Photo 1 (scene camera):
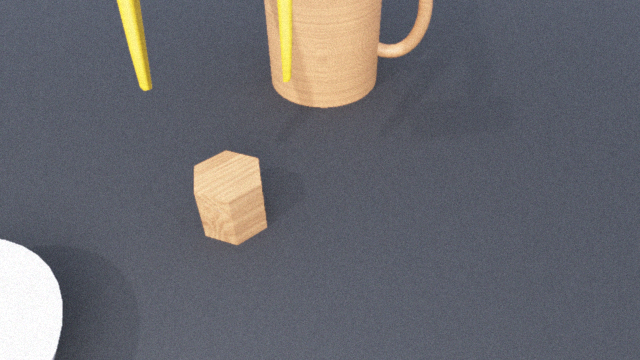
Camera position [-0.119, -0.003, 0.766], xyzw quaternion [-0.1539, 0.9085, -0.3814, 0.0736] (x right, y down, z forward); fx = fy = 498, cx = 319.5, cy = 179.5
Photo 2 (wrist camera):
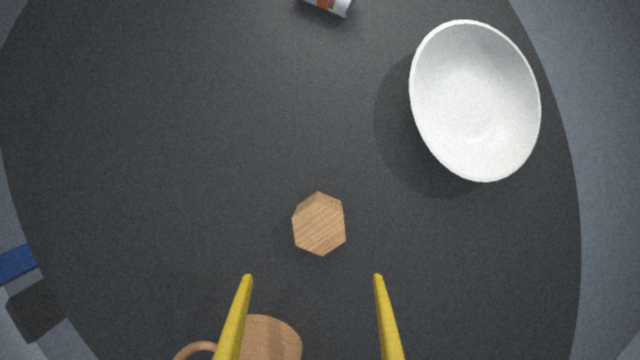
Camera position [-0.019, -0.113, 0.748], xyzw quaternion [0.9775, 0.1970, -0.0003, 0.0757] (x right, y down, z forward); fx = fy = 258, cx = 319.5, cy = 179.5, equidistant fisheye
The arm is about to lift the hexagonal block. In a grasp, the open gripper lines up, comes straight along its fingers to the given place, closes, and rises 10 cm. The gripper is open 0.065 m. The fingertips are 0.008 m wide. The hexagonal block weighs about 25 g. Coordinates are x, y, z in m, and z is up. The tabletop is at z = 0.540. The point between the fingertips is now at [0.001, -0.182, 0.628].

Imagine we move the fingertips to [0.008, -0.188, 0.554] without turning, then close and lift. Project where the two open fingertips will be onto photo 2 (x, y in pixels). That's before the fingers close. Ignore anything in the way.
[282, 242] and [362, 240]

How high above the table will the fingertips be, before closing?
0.014 m

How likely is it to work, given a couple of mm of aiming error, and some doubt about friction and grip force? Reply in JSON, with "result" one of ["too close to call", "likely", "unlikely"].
{"result": "unlikely"}

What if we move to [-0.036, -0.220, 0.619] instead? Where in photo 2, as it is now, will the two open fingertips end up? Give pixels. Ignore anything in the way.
[190, 289] and [286, 298]

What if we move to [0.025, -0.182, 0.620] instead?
[294, 286] and [406, 282]
